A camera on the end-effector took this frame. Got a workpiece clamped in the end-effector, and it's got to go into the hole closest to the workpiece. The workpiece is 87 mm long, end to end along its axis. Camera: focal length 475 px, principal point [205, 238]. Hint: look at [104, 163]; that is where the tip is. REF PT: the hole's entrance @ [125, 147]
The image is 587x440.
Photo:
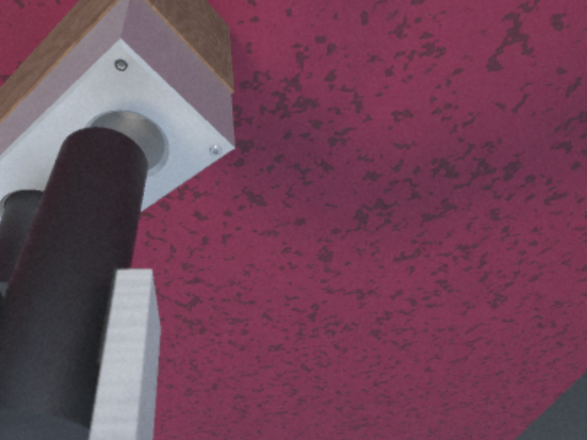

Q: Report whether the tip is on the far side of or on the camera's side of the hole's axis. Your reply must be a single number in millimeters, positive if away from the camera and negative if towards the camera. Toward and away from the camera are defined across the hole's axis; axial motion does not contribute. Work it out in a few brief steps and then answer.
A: Tip at [104, 163], hole at [125, 147]
Gap along the axis ≈ 28.1 mm
Pushed straight in, it lands at [114, 113]
Its miss has a component of 31.4 px towards the camera
Scale that way ≈ 2.15 px/mm
Offset = 31.4 / 2.15 = 14.6 mm
So: -14.6
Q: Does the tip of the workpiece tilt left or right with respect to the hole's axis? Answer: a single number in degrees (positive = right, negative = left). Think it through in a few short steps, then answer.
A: Tip at [104, 163]
50 mm back along its center line: [69, 289]
If it were straight, that would be at [78, 290]
The difference has a component of 8.3 px left
At about 4.05 px/mm, that's 8.3 / 4.05 = 2.0 mm
Its back end leans asin(2.0 / 50) = 2° that way, so its tip points right
So: +2
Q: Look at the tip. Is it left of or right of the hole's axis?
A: left
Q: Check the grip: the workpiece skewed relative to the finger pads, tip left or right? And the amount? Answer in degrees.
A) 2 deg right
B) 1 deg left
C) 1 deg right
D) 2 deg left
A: A
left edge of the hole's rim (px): [85, 139]
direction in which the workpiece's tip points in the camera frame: [0.03, -0.75, 0.66]
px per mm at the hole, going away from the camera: 2.0
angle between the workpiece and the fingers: 4 deg
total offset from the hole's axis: 15.9 mm
